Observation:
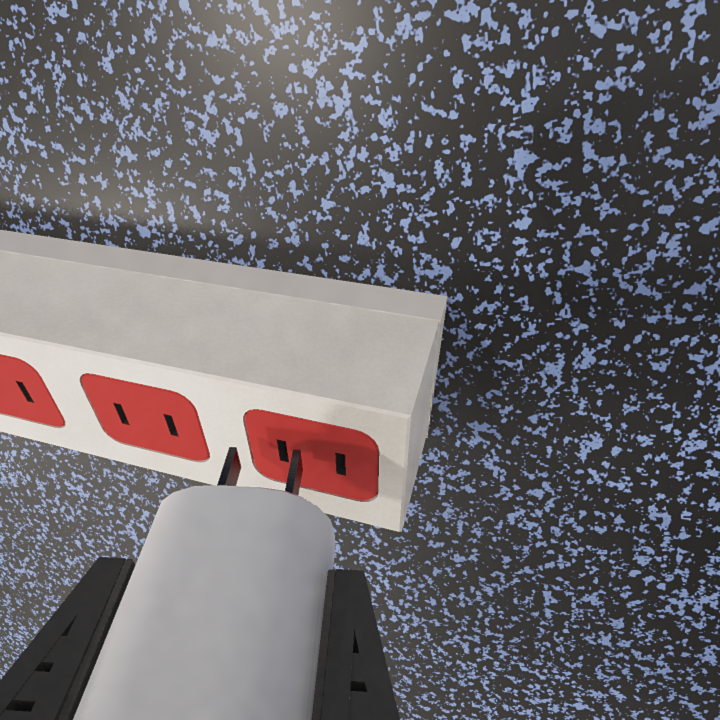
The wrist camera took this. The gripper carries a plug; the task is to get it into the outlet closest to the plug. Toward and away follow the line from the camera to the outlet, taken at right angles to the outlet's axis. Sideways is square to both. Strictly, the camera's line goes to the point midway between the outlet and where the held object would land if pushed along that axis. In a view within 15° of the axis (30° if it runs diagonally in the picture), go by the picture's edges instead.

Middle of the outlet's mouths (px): [311, 457]
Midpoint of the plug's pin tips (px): [267, 457]
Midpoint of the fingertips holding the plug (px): [236, 582]
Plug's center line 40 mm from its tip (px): [213, 677]
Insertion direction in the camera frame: [0.28, -0.62, 0.73]
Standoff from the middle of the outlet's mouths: 4.0 mm
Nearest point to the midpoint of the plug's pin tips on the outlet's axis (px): [304, 472]
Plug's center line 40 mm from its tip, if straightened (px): [154, 665]
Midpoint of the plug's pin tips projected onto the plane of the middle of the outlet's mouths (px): [274, 442]
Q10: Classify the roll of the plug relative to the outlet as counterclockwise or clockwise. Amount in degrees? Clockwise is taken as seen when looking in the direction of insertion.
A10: 0 degrees
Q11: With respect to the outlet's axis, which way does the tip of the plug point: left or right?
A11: Left
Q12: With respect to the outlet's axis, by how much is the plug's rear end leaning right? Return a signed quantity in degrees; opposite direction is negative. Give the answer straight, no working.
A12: 12
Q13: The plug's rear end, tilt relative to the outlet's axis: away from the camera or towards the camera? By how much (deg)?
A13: Towards, 5 degrees
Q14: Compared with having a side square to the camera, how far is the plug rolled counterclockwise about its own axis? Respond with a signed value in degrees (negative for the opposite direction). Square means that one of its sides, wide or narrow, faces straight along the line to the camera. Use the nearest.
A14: 16
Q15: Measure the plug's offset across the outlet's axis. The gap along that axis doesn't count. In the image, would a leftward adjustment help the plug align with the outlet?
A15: No
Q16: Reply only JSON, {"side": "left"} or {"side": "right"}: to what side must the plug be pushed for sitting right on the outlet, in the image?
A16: {"side": "right"}
